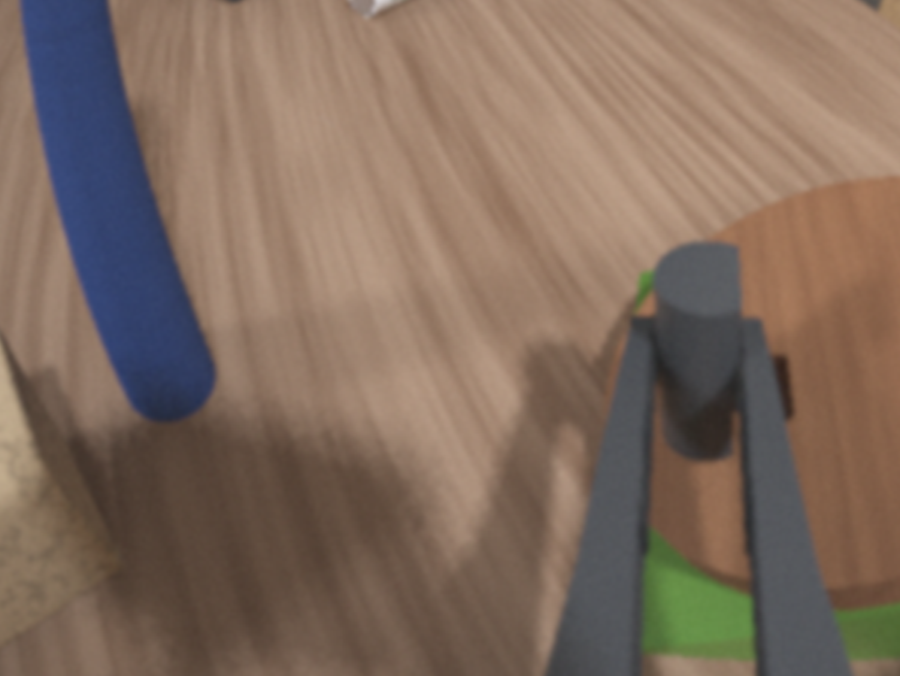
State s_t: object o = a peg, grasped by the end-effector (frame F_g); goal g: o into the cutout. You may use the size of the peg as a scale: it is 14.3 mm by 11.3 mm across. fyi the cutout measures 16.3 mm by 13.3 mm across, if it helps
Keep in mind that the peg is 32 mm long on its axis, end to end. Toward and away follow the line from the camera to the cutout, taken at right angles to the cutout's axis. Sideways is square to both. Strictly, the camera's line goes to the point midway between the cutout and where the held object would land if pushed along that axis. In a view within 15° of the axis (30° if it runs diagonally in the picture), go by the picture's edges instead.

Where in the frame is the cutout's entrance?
(761, 391)

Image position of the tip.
(705, 425)

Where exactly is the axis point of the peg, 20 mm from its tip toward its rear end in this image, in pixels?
(707, 341)

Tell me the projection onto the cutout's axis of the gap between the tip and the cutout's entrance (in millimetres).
4.6

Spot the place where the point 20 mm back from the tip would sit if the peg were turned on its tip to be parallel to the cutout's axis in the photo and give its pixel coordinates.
(654, 348)

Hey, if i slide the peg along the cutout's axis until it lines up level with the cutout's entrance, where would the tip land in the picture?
(715, 440)

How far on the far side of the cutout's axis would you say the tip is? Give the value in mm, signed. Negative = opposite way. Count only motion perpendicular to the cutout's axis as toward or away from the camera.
-4.1

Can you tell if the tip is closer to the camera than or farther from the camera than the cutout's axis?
closer

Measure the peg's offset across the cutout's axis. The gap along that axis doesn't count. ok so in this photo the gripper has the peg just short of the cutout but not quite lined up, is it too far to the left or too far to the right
too far to the left

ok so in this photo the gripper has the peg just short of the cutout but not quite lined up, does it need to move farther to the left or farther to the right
farther to the right

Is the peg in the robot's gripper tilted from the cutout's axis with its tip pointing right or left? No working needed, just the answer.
left

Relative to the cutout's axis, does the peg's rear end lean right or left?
right
